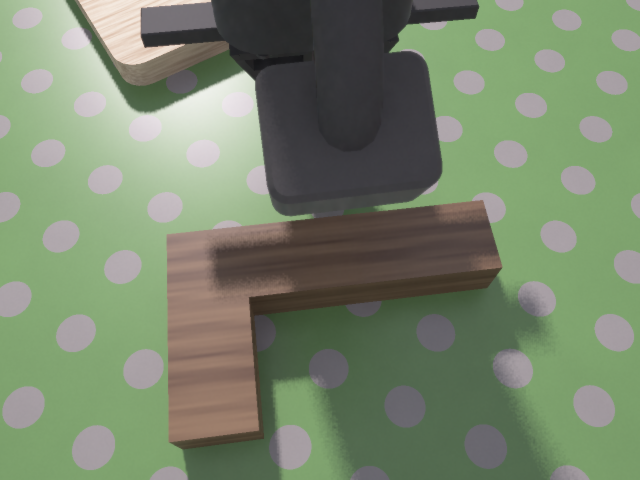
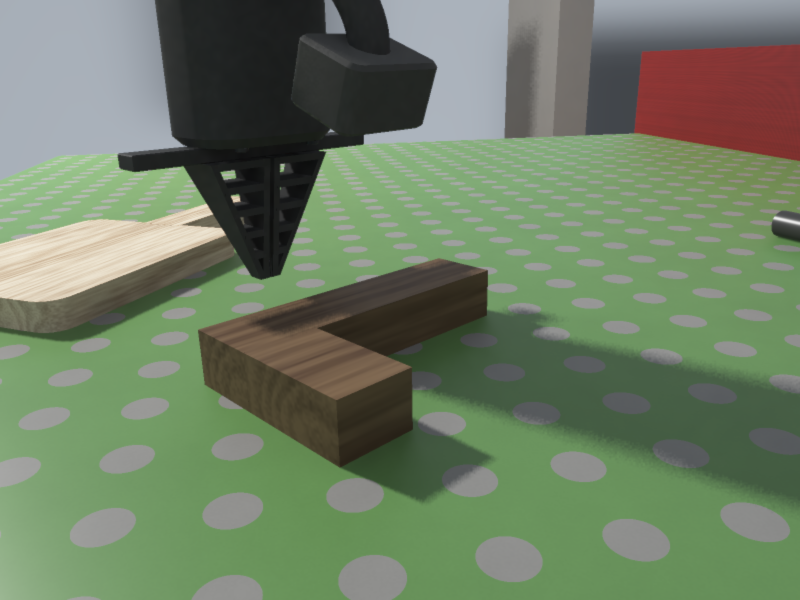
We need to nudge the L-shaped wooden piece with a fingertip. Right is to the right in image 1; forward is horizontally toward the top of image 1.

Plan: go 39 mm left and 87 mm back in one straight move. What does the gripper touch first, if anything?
The L-shaped wooden piece
